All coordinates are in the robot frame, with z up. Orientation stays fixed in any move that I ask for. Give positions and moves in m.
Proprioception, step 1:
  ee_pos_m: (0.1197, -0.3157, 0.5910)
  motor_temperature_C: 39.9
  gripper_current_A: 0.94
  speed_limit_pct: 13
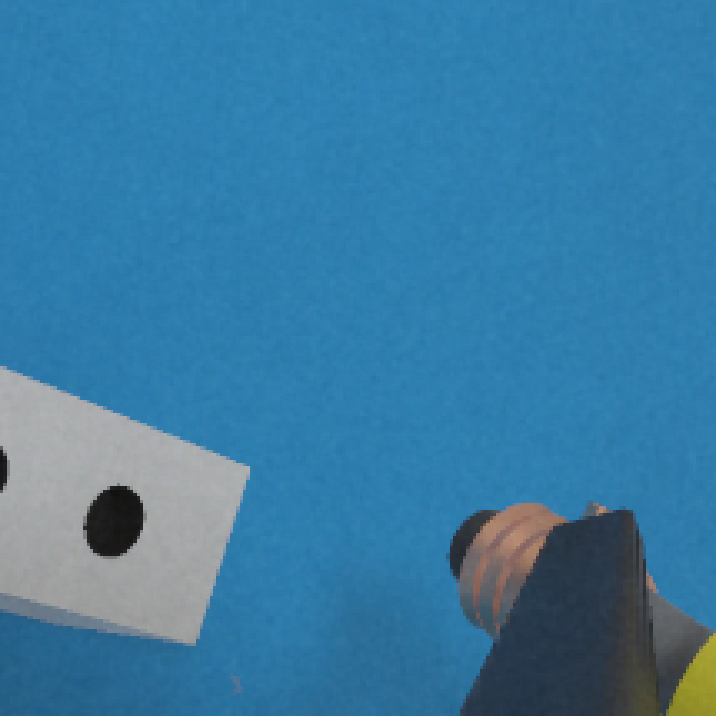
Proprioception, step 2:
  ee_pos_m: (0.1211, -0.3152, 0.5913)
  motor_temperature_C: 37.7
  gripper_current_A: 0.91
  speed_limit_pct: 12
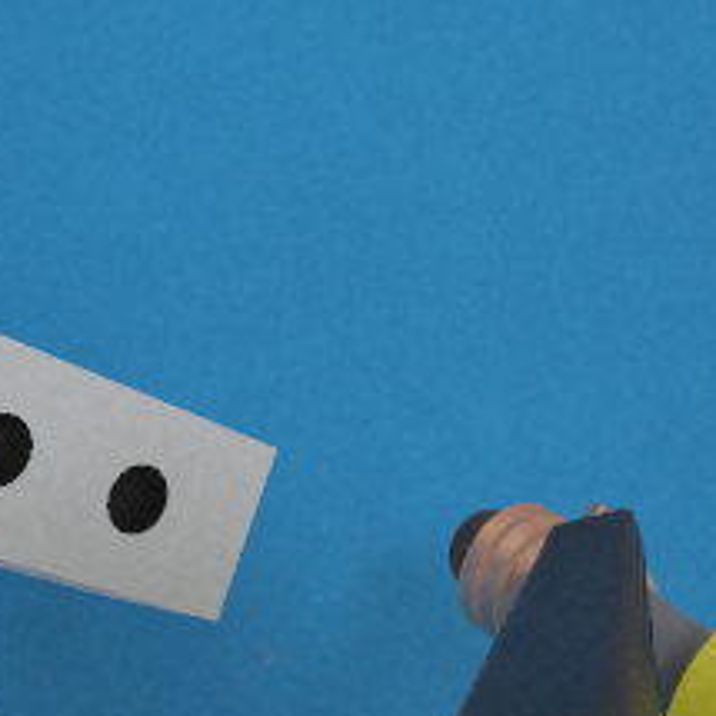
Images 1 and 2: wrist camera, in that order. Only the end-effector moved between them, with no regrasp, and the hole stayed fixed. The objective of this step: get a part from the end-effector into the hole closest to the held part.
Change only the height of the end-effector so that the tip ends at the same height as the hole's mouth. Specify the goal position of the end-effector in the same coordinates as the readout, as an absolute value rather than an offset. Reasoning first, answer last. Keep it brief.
Now at (0.1211, -0.3152, 0.5913)
Move by (0.0000, 0.0000, -0.0594)
x: 0.1211 + 0.0000 = 0.1211
y: -0.3152 + 0.0000 = -0.3152
z: 0.5913 - 0.0594 = 0.5319
=> (0.1211, -0.3152, 0.5319)

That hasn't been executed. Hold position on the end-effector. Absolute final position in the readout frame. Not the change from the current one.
(0.1211, -0.3152, 0.5913)

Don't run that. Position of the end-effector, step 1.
(0.1197, -0.3157, 0.5910)
